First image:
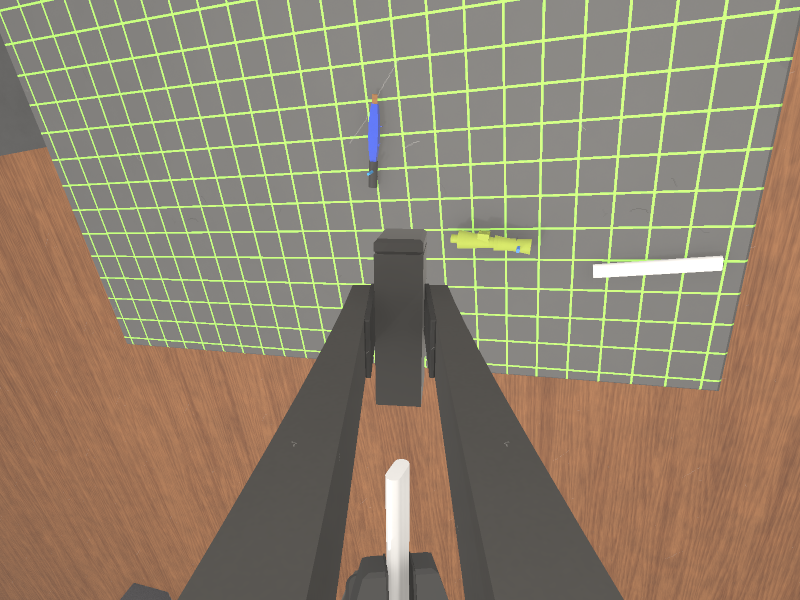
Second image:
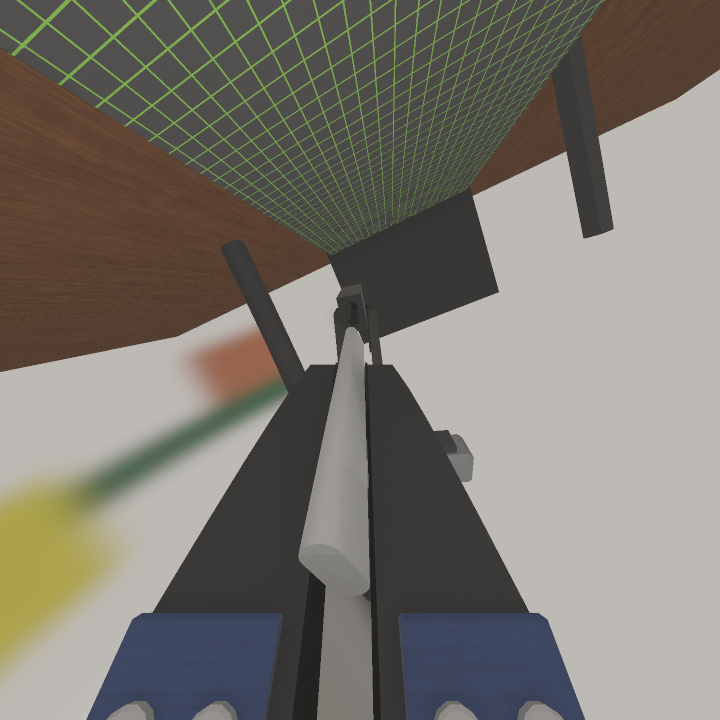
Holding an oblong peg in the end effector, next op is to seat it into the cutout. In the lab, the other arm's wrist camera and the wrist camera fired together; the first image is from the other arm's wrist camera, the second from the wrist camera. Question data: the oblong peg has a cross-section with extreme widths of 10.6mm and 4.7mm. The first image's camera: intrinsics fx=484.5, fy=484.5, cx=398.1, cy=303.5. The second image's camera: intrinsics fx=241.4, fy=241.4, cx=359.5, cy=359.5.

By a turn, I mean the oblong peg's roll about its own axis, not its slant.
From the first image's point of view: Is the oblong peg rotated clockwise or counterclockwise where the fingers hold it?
clockwise
